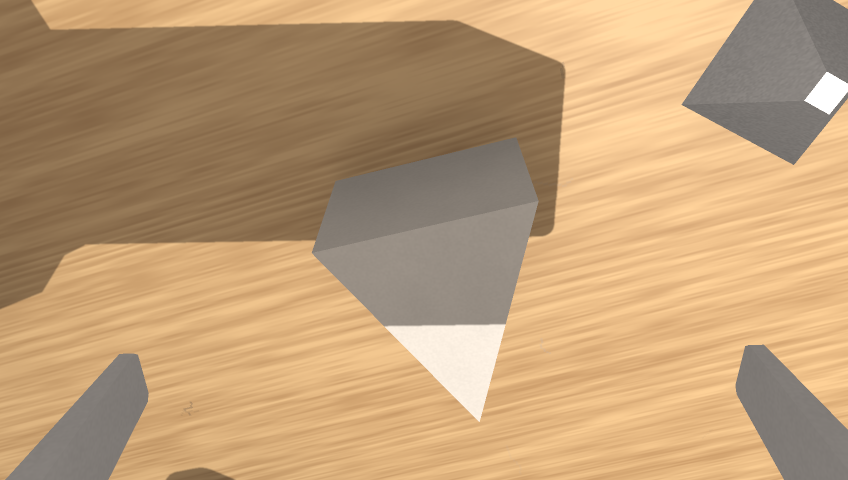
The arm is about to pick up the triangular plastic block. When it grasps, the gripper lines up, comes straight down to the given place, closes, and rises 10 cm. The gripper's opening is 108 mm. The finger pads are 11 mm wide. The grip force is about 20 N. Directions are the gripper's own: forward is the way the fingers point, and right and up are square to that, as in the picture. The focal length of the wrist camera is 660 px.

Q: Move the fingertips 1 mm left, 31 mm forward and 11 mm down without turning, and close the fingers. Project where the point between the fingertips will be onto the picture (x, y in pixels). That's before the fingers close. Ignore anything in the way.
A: (432, 320)

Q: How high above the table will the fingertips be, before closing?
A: 45 mm

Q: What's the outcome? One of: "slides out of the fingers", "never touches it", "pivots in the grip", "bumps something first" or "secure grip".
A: never touches it

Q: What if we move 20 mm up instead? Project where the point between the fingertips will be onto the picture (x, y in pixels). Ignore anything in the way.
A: (437, 275)

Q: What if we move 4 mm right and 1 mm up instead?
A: (463, 367)

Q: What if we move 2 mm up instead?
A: (438, 359)

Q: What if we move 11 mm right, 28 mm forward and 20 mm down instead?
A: (485, 361)

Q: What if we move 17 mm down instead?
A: (440, 441)

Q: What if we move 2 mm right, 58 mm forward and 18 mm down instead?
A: (443, 285)
